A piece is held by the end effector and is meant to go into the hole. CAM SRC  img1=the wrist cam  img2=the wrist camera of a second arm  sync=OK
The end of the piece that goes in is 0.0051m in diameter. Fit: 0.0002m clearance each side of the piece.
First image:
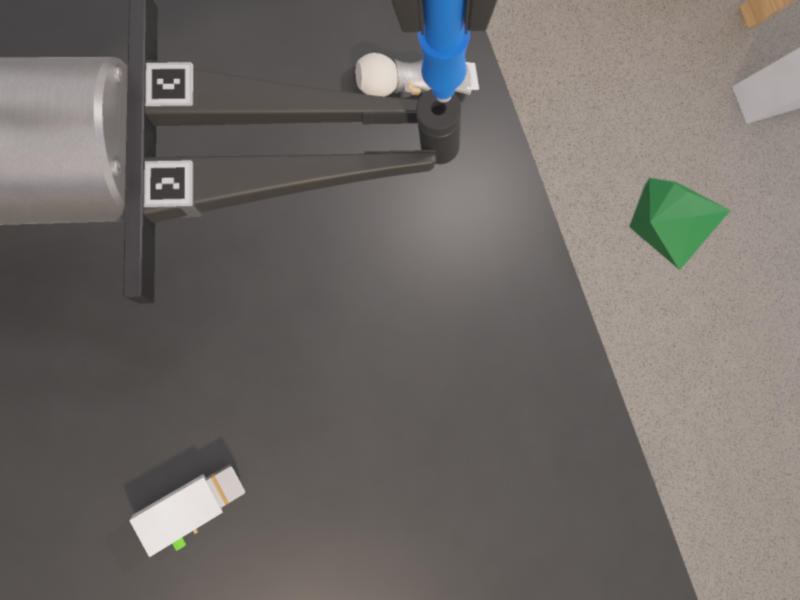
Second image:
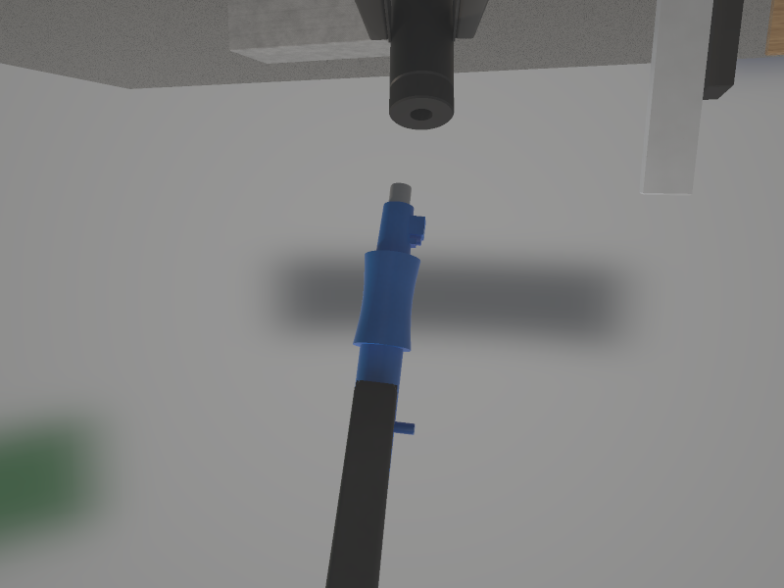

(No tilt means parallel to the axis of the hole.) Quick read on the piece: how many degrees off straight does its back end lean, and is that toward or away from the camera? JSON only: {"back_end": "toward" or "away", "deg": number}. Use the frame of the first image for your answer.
{"back_end": "toward", "deg": 5.7}

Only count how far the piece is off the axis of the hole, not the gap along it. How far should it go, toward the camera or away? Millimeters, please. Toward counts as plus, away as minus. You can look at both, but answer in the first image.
-4.7 mm

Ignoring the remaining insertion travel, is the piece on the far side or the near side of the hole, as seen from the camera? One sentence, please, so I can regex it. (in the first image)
It is on the near side.

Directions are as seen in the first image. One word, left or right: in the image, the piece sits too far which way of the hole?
right

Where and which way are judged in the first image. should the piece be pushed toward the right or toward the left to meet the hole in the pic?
toward the left

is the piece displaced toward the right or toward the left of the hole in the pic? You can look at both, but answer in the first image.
toward the right
